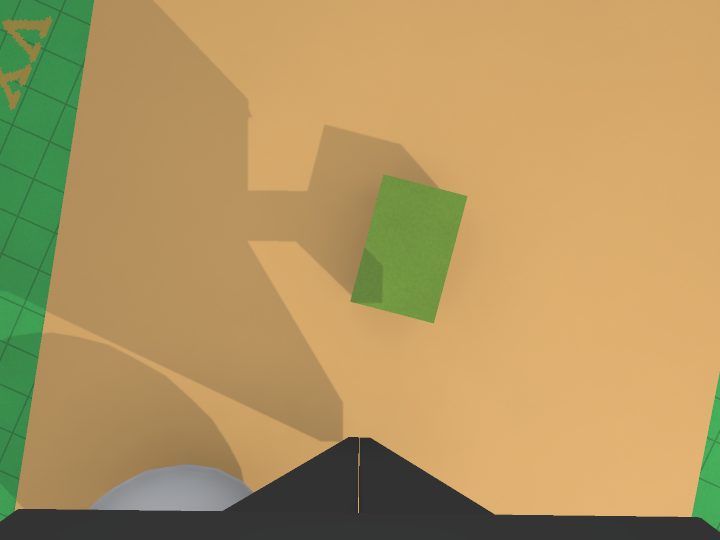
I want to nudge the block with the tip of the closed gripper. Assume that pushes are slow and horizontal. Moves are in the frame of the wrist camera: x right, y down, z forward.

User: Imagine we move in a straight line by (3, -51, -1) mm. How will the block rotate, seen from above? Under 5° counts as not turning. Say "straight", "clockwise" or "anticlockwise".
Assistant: clockwise

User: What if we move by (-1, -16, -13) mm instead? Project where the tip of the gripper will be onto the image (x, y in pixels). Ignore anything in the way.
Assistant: (356, 418)

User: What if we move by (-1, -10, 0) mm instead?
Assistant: (356, 424)
